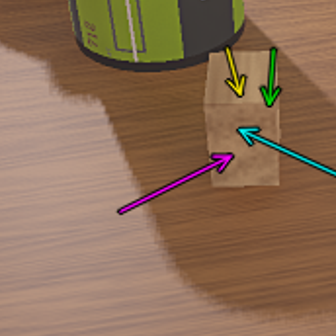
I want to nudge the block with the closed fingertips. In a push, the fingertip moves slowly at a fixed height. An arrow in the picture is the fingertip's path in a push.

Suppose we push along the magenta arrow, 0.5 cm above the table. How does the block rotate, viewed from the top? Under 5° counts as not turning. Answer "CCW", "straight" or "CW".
CCW
